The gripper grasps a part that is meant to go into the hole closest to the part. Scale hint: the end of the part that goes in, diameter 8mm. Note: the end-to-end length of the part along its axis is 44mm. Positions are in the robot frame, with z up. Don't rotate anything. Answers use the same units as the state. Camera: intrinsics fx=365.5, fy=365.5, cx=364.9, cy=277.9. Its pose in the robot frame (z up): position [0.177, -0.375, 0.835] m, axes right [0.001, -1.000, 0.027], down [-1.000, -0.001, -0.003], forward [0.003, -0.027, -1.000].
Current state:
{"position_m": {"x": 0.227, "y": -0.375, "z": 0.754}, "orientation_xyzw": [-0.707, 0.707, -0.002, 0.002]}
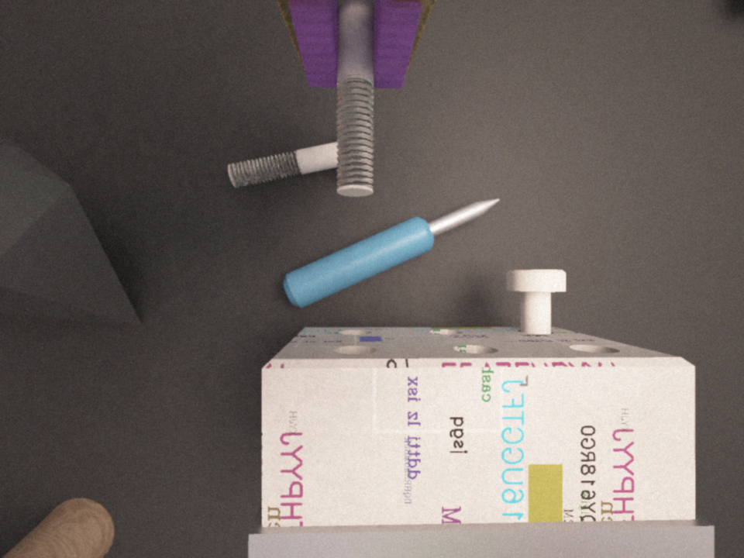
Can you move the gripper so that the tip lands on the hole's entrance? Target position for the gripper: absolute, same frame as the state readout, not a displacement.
{"x": 0.194, "y": -0.375, "z": 0.755}
